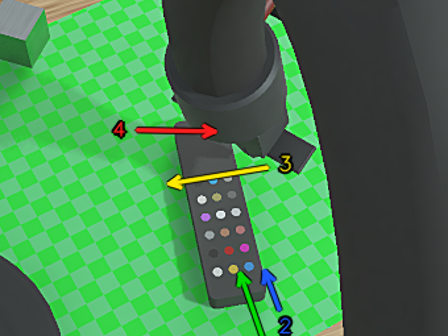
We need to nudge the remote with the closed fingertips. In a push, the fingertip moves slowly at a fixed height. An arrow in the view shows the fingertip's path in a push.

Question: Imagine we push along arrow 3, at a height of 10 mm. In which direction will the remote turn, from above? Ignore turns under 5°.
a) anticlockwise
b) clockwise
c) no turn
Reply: a
